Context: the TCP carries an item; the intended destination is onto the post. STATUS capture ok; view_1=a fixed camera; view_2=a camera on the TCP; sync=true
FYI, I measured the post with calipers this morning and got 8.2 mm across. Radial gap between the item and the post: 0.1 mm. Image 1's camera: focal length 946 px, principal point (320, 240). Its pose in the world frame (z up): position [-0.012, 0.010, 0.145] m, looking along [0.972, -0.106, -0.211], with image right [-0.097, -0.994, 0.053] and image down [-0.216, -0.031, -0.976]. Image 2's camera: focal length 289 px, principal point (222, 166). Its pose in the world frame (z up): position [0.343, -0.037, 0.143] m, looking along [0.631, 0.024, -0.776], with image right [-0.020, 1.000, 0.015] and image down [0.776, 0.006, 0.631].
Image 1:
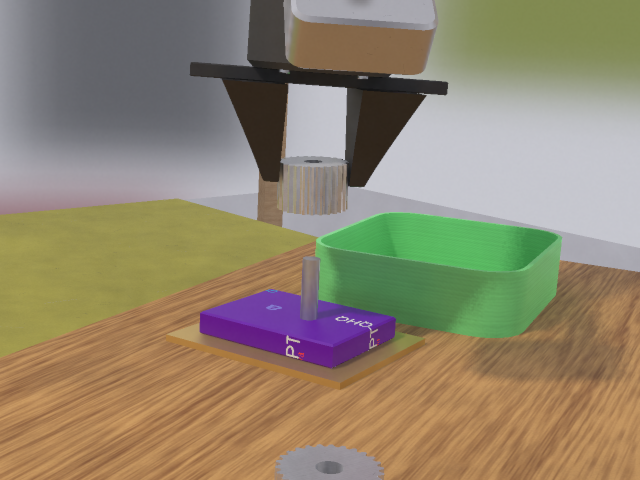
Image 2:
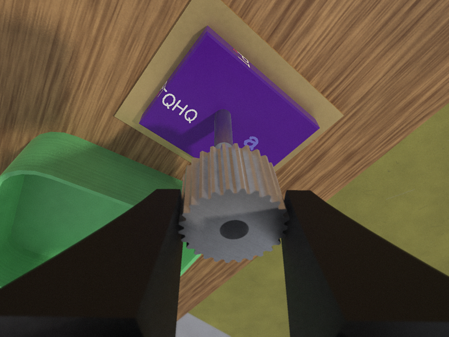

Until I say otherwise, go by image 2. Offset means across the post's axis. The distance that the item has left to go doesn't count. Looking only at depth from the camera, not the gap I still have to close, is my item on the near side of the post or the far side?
It's on the near side.
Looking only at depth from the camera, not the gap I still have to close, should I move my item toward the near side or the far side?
Toward the far side.
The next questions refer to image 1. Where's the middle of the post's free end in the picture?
(311, 258)
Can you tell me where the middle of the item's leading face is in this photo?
(312, 207)
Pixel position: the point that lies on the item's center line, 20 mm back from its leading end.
(313, 164)
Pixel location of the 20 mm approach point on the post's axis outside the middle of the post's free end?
(313, 216)
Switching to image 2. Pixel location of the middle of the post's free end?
(223, 150)
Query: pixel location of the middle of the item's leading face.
(229, 181)
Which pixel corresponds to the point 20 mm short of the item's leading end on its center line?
(233, 226)
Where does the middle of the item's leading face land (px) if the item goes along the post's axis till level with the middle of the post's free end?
(227, 141)
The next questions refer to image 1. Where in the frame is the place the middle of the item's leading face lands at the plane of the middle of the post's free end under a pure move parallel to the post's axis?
(309, 260)
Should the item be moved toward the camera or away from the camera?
away from the camera
